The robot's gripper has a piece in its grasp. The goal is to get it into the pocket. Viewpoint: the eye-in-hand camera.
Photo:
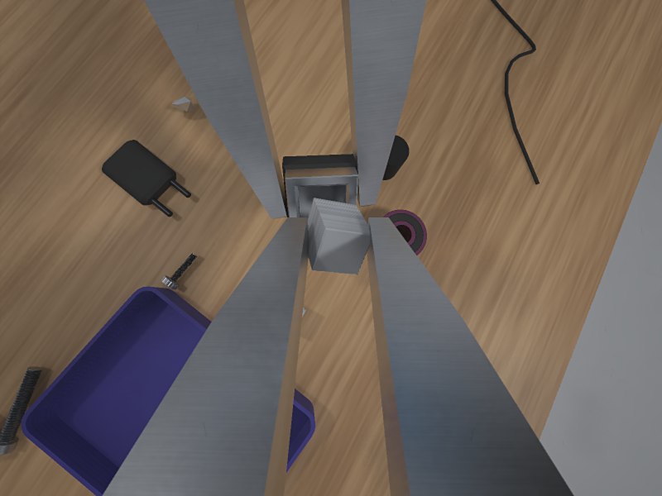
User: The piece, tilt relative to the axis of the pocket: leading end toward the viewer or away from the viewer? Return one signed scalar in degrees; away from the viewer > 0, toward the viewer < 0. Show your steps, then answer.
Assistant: Leading end at (328, 220)
20 mm back along its center line: (339, 244)
If it were straight, that would be at (332, 246)
The difference has a component of 0.2 px toward the viewer
At about 2.02 px/mm, that's 0.2 / 2.02 = 0.1 mm
Its tail end leans asin(0.1 / 20) = 0° that way
Answer: 0
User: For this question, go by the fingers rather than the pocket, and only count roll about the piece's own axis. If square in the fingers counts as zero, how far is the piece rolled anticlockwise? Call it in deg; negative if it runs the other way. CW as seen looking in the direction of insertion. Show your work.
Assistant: Across its leading end, its midline runs from (309, 217) to (347, 223)
Square in the fingers, that would run from (308, 222) to (348, 218)
So it's rolled about 17° clockwise
Answer: -17
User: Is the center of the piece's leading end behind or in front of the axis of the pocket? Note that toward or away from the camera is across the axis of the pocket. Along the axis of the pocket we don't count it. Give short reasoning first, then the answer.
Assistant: Leading end at (328, 220), pocket at (322, 209)
Gap along the axis ≈ 6.1 mm
Pushed straight in, it lands at (327, 213)
Its miss has a component of 5.3 px away from the viewer
Scale that way ≈ 1.88 px/mm
Offset = 5.3 / 1.88 = 2.8 mm
Answer: behind
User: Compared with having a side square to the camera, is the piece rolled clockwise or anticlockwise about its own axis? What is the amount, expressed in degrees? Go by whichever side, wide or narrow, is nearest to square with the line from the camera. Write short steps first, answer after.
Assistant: Across its leading end, its midline runs from (309, 217) to (347, 223)
Square to the camera, that would run from (310, 228) to (347, 212)
So it's rolled about 36° clockwise
Answer: 36° clockwise
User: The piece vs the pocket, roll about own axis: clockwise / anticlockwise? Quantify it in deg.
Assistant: 17° clockwise
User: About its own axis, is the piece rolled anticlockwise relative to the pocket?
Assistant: no
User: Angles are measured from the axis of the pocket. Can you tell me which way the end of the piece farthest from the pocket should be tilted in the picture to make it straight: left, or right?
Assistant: Left
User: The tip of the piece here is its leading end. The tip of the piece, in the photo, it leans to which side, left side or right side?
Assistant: left
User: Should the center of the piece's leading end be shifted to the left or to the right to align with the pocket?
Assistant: left
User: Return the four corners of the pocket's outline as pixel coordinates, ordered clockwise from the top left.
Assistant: (297, 188), (346, 186), (345, 227), (300, 230)
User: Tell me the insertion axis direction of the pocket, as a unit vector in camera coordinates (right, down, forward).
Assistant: [-0.08, -0.58, 0.81]
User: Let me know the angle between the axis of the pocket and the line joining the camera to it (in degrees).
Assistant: 29
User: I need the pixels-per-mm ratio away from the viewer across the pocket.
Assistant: 1.9
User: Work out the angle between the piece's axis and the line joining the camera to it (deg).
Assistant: 32
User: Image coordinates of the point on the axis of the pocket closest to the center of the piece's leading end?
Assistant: (323, 215)
